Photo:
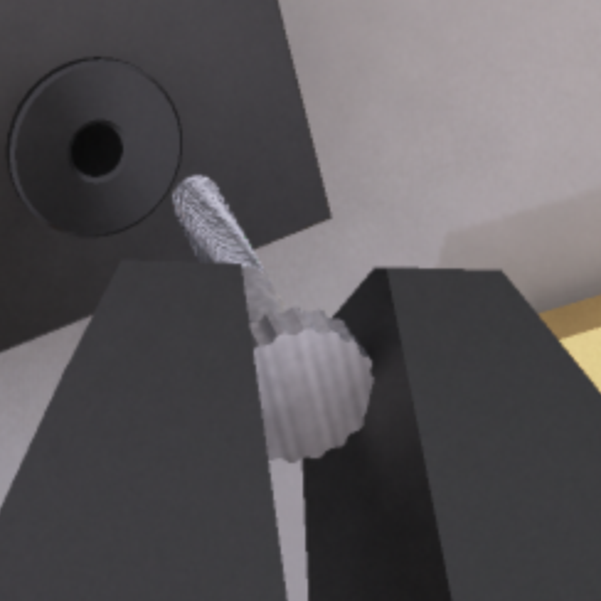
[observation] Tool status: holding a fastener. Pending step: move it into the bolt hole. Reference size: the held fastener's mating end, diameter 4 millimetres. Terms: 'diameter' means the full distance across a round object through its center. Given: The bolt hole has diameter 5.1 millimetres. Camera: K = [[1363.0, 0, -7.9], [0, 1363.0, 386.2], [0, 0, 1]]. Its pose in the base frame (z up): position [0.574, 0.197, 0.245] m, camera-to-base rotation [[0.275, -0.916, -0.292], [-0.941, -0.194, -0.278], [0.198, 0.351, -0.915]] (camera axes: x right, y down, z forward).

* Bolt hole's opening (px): (98, 151)
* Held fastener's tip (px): (195, 197)
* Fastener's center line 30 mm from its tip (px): (289, 377)
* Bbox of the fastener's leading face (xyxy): [171, 174, 218, 219]
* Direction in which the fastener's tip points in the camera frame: [-0.07, -0.50, 0.86]
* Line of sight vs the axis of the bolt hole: 19°
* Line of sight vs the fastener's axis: 25°
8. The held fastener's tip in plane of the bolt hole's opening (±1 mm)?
No
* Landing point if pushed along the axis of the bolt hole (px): (128, 153)
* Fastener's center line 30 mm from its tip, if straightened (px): (356, 305)
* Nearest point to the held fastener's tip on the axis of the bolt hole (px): (160, 195)
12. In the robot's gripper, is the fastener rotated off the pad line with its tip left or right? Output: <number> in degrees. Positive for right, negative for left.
0
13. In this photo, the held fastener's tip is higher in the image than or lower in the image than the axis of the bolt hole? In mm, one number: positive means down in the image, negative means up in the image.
+0.3
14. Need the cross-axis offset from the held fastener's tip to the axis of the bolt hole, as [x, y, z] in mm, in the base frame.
[-0.6, 3.0, 0.0]
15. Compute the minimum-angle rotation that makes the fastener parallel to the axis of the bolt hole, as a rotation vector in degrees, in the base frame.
[4, 11, 0]
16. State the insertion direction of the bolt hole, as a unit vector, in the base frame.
[0.00, 0.00, -1.00]
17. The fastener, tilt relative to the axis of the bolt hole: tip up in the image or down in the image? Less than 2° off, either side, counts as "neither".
Up
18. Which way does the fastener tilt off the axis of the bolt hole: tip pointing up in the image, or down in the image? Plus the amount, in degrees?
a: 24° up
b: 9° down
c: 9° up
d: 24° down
c
